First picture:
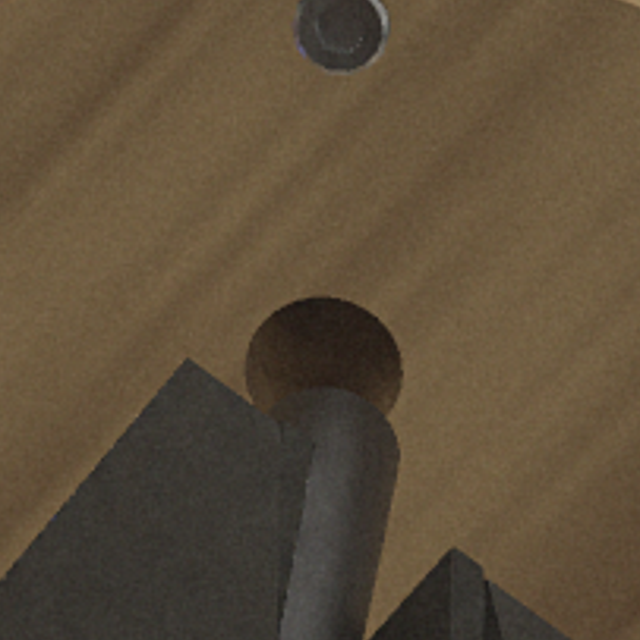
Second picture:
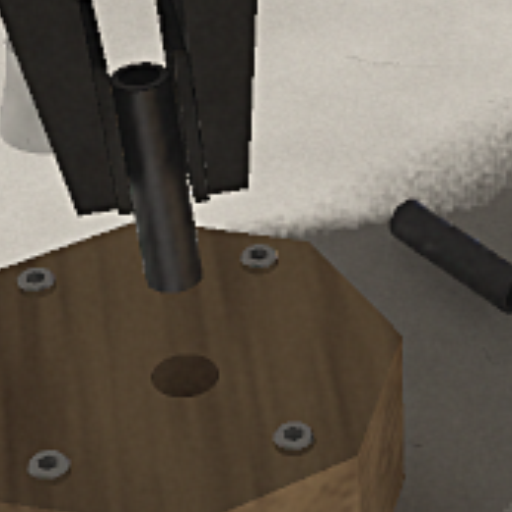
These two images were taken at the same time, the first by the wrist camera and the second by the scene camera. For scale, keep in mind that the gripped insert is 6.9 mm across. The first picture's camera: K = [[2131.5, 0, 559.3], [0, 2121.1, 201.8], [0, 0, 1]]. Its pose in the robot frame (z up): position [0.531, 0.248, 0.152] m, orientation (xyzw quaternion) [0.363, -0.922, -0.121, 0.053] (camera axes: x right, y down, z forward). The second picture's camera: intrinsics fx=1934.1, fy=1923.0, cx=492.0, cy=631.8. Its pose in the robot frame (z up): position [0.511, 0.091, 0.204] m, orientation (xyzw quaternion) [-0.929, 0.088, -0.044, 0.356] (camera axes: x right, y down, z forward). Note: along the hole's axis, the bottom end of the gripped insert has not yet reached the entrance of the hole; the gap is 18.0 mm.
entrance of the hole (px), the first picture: [323, 371]
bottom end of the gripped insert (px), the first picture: [326, 454]
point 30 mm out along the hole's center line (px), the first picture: [253, 617]
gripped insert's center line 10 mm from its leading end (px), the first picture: [295, 563]
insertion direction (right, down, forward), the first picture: [-0.01, -0.26, 0.97]
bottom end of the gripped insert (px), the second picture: [174, 277]
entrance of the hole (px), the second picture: [185, 375]
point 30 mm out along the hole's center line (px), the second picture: [159, 179]
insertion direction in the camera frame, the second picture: [-0.02, 0.67, 0.74]
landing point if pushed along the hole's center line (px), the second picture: [189, 390]
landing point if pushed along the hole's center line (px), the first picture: [357, 330]
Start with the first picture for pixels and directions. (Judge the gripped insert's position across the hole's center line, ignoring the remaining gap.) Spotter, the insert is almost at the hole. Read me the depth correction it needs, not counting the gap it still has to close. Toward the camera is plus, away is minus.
-3 mm
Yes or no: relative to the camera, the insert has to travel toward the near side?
No
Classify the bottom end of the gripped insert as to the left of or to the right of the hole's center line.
right
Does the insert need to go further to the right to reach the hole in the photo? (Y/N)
N
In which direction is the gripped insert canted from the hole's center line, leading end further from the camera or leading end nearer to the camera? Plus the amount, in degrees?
5.7 degrees nearer
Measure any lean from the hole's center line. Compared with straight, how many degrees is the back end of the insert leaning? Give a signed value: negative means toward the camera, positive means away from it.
+5.7°
